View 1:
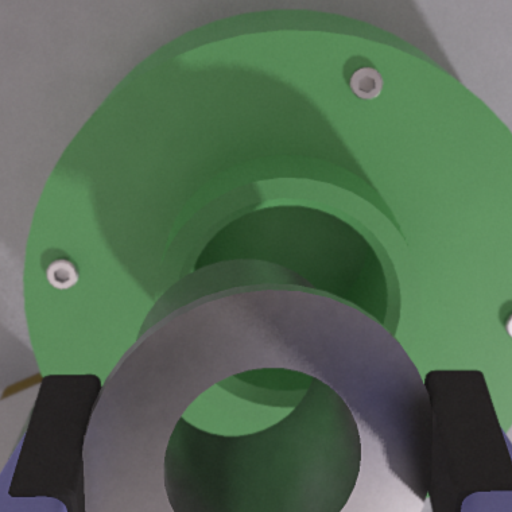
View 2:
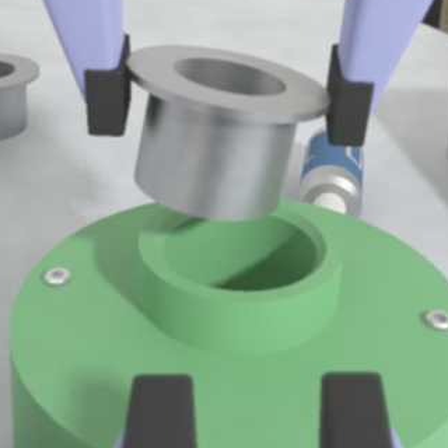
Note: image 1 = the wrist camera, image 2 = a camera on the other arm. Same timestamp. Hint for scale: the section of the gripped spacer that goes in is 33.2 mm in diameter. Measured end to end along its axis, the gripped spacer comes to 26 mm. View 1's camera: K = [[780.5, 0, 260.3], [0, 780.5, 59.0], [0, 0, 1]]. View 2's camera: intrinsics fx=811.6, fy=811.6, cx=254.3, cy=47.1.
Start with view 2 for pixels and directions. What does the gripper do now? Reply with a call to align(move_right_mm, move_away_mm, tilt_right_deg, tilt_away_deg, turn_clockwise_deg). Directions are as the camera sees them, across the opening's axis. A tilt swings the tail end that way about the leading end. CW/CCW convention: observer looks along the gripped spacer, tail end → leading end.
align(8.3, 1.7, -8, -4, 0)
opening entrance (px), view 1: [288, 305]
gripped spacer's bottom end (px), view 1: [239, 360]
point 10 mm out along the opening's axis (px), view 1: [290, 335]
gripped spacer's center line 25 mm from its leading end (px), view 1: [263, 458]
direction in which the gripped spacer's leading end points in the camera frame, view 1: [-0.15, -0.11, 0.98]
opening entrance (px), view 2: [241, 241]
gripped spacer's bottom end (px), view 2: [207, 185]
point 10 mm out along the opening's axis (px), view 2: [243, 202]
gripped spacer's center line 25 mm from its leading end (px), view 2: [229, 80]
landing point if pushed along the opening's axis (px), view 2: [204, 243]
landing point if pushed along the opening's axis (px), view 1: [241, 314]
